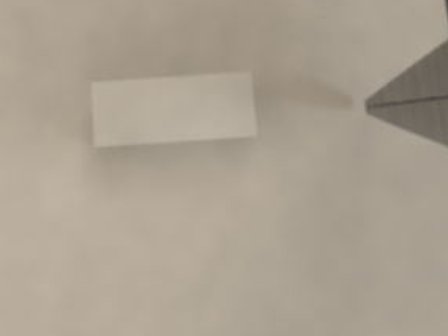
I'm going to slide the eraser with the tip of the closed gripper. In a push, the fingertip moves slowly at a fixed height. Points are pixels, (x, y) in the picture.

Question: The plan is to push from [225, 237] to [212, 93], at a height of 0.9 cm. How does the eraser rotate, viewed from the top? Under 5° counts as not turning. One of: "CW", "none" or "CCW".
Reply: CCW
